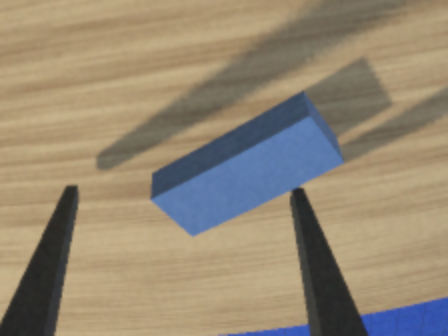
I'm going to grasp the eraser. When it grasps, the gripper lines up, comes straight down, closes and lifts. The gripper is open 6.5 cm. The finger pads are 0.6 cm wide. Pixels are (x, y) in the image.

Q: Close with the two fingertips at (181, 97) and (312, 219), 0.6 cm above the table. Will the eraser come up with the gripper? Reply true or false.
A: true
